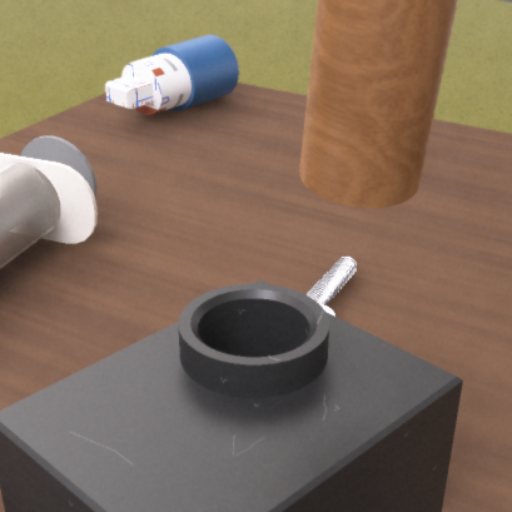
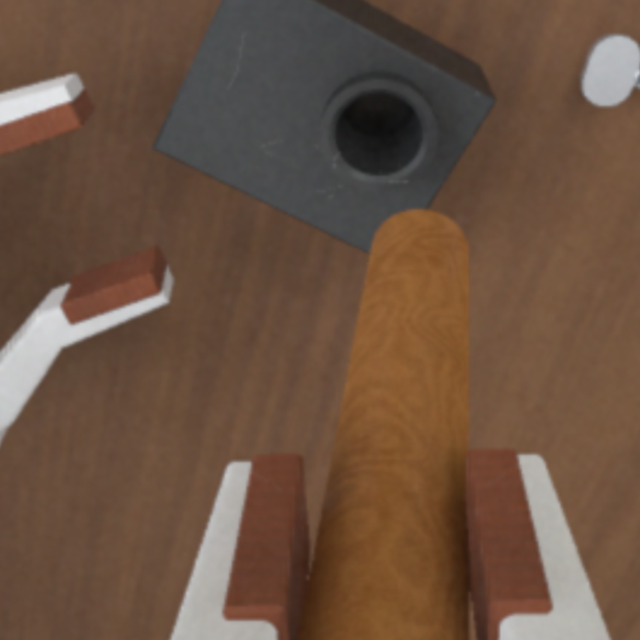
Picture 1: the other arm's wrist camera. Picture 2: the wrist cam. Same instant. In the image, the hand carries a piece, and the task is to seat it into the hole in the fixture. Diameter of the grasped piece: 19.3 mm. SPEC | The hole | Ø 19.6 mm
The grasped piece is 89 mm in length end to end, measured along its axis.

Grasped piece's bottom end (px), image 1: (359, 176)
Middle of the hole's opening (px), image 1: (253, 321)
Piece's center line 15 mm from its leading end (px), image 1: (373, 88)
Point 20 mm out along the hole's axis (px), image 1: (254, 216)
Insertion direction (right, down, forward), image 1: [0.01, 0.84, 0.55]
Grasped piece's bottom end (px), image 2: (419, 251)
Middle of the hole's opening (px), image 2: (378, 137)
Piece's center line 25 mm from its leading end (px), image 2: (412, 328)
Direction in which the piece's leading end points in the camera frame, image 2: [0.10, -0.49, 0.87]
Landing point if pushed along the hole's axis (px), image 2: (414, 200)
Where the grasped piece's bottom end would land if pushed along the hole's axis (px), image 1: (349, 310)
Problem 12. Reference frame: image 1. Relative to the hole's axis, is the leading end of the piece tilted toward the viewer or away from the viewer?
Away
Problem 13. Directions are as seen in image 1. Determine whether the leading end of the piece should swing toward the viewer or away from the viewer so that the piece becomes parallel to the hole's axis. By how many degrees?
7° toward
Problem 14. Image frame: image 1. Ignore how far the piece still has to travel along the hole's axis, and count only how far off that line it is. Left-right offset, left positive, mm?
-16.6 mm
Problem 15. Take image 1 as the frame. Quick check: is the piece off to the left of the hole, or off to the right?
It's off to the right.
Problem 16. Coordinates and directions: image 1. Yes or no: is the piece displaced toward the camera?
No
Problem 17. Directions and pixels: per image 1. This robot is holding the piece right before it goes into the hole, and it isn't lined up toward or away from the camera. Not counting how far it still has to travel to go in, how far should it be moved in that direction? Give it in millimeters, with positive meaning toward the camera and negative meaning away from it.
+4.7 mm
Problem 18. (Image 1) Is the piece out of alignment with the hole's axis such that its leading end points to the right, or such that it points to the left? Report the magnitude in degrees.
4° left
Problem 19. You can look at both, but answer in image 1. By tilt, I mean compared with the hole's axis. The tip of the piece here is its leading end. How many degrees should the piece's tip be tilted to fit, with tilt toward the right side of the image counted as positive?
4°
